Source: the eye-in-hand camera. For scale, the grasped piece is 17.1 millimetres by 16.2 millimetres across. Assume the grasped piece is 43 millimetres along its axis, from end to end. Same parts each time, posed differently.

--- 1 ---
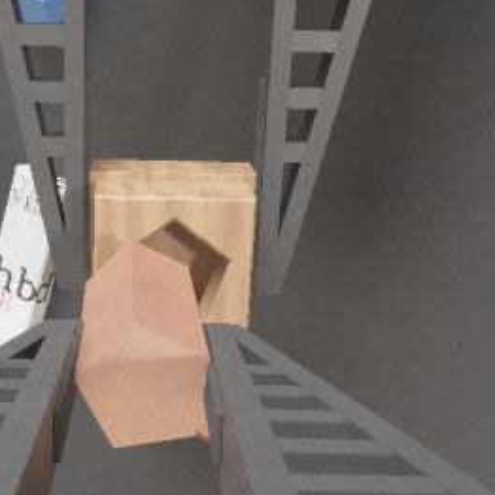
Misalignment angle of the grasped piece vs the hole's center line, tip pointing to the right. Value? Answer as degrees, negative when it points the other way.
-1
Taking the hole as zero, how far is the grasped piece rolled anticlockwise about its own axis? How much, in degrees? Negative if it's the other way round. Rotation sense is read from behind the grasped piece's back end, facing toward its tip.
10
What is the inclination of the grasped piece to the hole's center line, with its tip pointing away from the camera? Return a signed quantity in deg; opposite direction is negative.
0

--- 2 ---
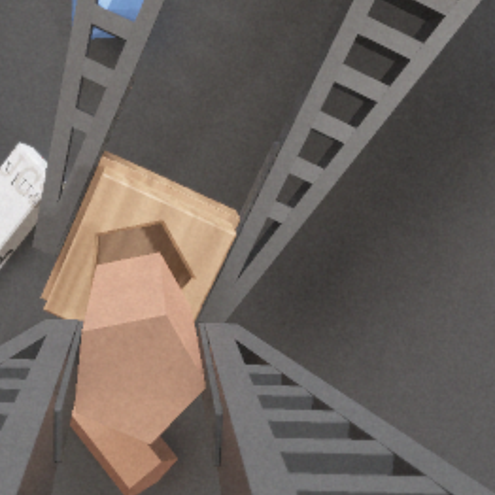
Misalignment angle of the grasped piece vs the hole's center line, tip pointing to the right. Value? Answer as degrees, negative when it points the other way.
0
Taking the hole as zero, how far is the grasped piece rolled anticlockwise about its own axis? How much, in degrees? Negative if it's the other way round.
0
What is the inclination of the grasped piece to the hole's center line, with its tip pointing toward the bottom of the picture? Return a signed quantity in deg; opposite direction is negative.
0

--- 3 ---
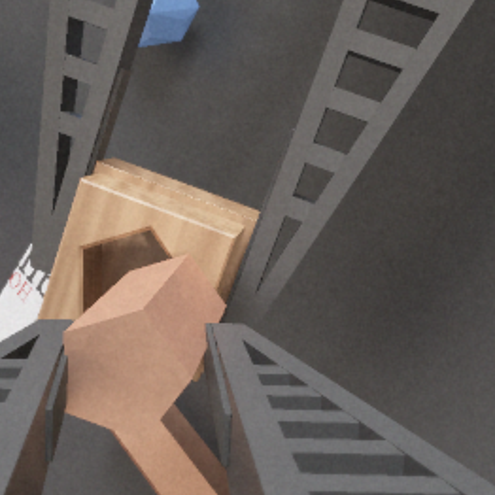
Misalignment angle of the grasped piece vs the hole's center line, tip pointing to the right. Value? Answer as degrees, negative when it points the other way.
-2
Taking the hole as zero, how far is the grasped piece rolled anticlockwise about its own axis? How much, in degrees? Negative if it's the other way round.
1
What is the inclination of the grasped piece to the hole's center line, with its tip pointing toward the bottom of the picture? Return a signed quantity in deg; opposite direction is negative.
-1

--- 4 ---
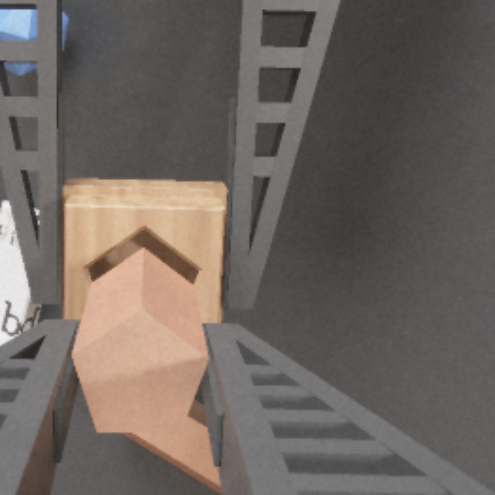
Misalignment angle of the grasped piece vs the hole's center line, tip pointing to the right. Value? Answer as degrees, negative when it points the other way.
0
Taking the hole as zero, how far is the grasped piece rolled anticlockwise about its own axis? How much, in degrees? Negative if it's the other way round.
0
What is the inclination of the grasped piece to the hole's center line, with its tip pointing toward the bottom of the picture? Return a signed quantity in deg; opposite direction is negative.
0

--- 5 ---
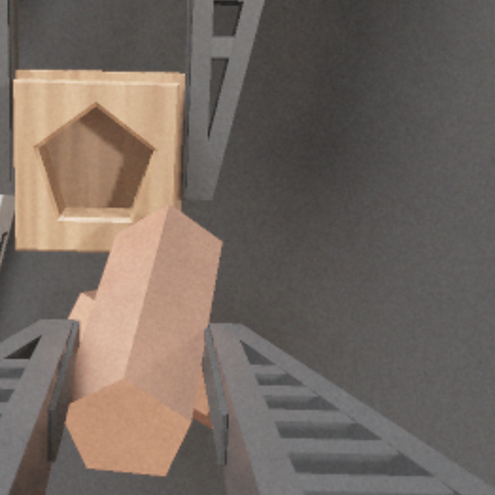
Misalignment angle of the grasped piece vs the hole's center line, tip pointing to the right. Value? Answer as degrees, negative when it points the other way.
8
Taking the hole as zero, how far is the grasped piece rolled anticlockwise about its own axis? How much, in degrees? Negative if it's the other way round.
0
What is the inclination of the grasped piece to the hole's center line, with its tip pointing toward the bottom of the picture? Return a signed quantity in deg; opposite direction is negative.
-22

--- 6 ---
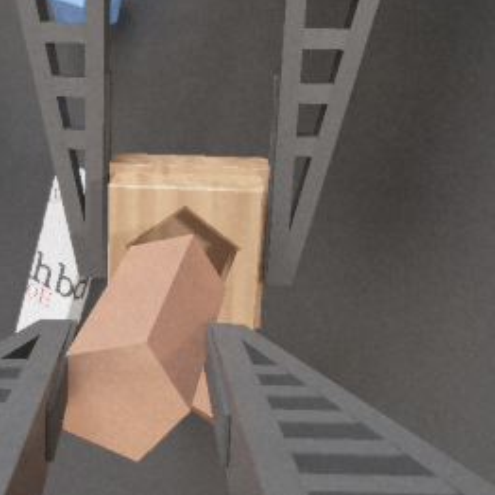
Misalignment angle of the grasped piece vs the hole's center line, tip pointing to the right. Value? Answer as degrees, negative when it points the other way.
6
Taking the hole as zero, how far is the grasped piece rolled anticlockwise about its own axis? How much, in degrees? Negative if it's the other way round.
-21
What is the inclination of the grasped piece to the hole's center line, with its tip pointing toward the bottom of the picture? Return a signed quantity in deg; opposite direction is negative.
-5

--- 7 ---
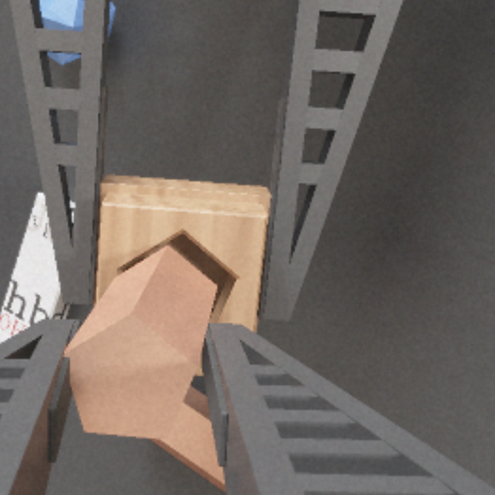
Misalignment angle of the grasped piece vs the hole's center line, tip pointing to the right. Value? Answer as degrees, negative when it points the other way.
5
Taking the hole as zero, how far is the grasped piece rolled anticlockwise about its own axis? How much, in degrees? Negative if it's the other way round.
1
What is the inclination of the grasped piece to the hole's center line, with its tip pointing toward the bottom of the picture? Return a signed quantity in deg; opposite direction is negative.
-1

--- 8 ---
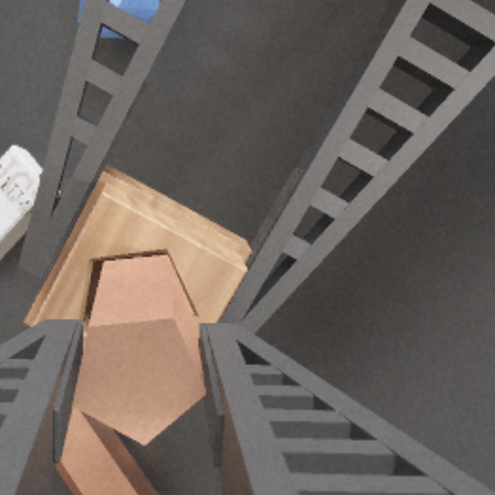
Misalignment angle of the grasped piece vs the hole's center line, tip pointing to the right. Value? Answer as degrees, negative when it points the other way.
0
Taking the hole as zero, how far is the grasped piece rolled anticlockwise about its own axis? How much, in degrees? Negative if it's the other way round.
-2
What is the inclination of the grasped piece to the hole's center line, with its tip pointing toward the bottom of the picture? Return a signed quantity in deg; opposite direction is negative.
0
